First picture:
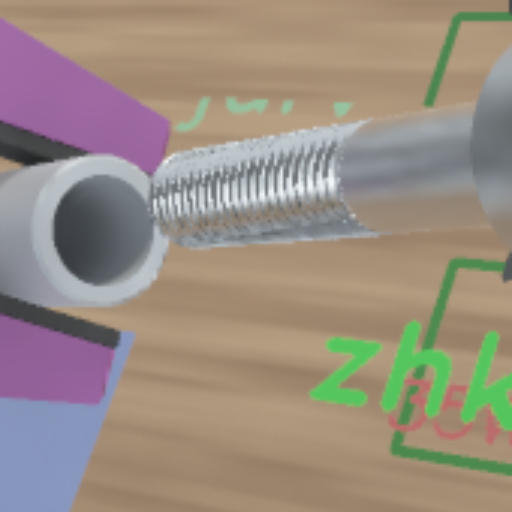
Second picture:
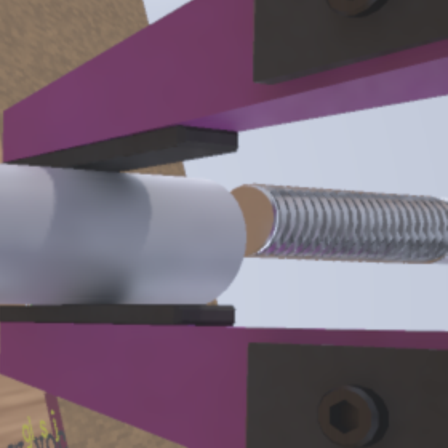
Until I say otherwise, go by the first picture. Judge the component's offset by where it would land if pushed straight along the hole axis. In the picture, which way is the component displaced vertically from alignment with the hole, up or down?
Up
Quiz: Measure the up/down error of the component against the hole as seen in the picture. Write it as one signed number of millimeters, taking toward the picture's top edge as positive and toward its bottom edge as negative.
+1.8 mm
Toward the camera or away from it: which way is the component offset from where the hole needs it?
Away
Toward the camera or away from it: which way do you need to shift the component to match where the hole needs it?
Toward
